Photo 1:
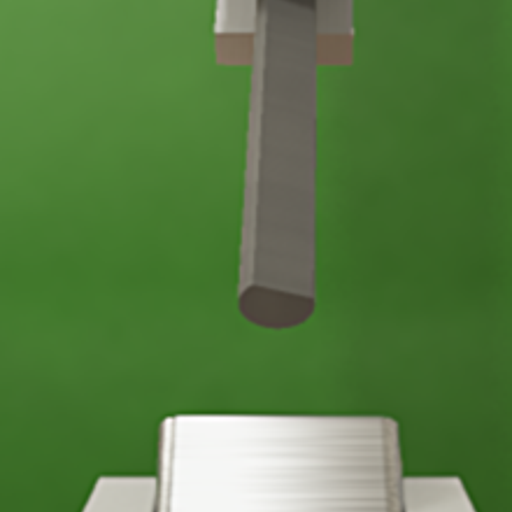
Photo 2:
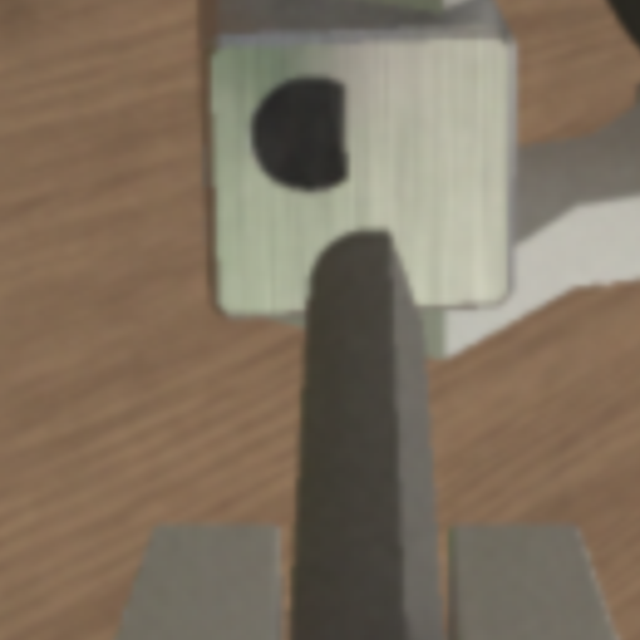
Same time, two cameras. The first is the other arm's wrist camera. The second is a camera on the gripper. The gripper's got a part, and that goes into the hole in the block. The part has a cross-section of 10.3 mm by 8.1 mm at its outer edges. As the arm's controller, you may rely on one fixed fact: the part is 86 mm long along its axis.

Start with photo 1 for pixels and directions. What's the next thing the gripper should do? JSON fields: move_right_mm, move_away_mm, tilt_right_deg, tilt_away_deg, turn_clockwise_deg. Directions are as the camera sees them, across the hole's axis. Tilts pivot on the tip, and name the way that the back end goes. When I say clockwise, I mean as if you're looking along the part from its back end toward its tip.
{"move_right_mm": 4.5, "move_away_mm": 3.4, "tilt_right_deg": -1, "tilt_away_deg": -4, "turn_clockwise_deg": 17}
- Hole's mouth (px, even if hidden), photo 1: [313, 486]
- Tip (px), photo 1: [276, 304]
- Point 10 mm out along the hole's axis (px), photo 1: [311, 415]
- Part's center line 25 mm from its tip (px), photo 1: [280, 174]
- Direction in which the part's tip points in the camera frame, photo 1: [-0.02, 0.76, -0.64]
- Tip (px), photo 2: [372, 289]
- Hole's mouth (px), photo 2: [310, 134]
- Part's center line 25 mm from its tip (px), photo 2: [373, 417]
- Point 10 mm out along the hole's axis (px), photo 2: [317, 172]
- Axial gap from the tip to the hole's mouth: 25 mm
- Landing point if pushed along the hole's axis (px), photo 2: [348, 182]
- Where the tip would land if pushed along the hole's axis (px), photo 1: [276, 473]
